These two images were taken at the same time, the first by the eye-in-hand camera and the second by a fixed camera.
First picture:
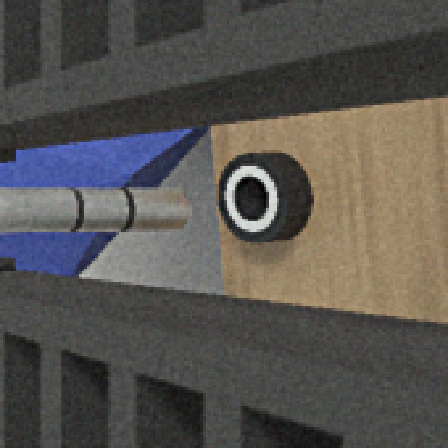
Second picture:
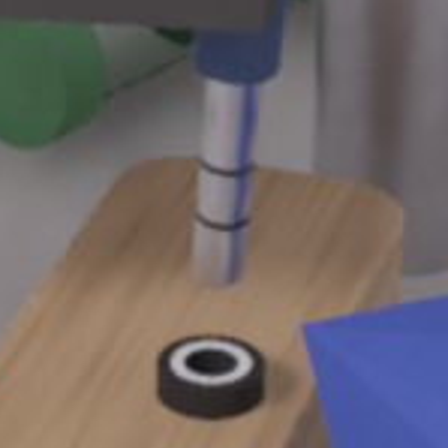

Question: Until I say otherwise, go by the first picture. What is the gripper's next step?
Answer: Swing the held connector's tail end 5° down in the image and 4° toward the camera, pivoting on its tip. Shift the held connector 0.7 mm up in the image. Then slide it straight in.
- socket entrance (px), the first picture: (250, 198)
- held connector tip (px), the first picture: (181, 210)
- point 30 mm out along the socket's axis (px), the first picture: (66, 216)
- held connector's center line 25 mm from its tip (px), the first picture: (15, 210)
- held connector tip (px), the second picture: (217, 277)
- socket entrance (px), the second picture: (211, 362)
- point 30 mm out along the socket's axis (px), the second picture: (216, 140)
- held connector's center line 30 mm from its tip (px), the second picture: (236, 61)
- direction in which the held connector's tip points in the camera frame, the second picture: [-0.06, 0.77, 0.63]
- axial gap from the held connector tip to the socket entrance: 11.5 mm
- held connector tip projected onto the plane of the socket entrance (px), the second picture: (215, 360)
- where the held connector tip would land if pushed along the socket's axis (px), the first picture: (249, 203)
